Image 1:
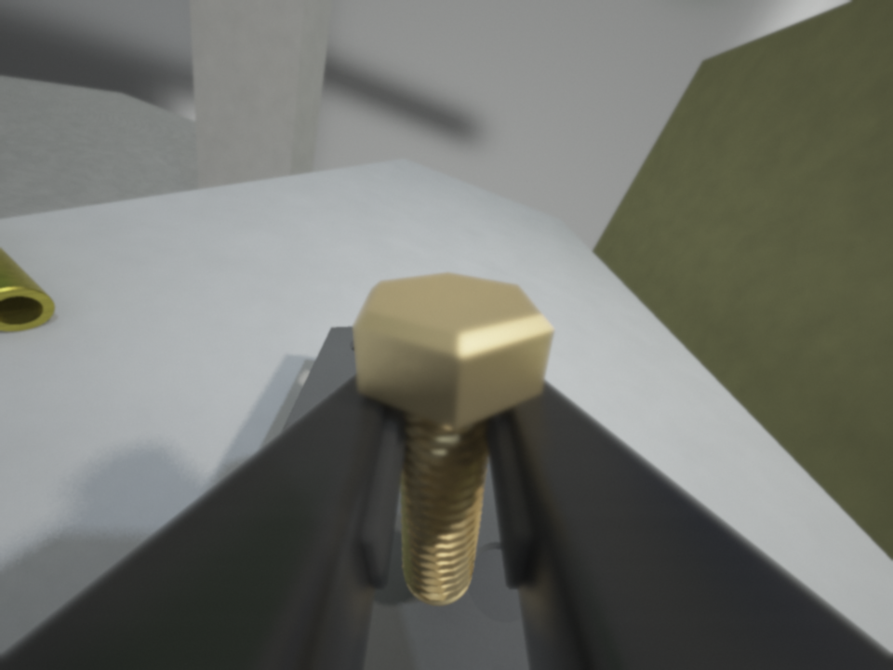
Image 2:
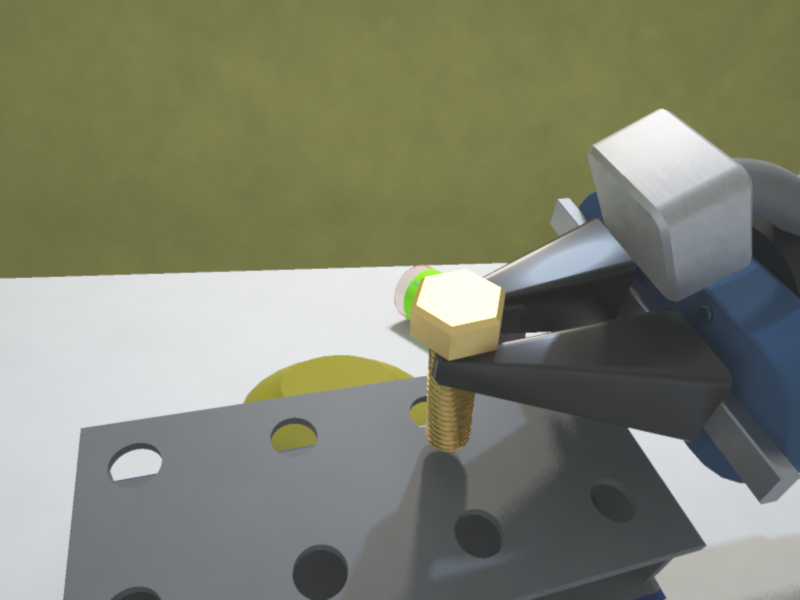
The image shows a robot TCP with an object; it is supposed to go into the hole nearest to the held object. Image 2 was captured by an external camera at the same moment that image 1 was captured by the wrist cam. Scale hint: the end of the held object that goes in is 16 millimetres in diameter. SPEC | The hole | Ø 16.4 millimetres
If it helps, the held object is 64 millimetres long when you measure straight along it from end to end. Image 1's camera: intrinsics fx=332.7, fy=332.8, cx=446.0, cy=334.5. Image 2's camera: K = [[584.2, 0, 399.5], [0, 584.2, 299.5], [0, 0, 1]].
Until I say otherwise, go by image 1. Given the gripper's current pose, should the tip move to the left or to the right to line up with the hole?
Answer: Right

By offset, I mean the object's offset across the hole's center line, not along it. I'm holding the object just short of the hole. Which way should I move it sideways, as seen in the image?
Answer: Right.

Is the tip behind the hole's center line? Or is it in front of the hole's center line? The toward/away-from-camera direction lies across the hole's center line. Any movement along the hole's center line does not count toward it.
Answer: In front

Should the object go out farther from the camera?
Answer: Yes

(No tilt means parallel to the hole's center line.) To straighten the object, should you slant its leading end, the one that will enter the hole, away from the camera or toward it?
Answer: away

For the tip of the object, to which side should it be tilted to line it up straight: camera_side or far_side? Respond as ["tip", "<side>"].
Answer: ["tip", "far_side"]
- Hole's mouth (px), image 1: (501, 578)
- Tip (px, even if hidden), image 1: (438, 567)
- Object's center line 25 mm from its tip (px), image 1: (442, 489)
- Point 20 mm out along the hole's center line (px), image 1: (507, 535)
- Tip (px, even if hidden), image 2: (447, 434)
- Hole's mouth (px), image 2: (431, 413)
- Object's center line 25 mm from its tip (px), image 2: (451, 387)
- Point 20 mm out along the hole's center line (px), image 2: (440, 379)
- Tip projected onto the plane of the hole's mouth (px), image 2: (443, 446)
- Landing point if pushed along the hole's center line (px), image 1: (439, 581)

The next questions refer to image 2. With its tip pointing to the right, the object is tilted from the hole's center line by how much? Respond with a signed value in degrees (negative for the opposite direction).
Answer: +8

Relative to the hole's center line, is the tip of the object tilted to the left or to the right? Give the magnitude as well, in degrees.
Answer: 8° right
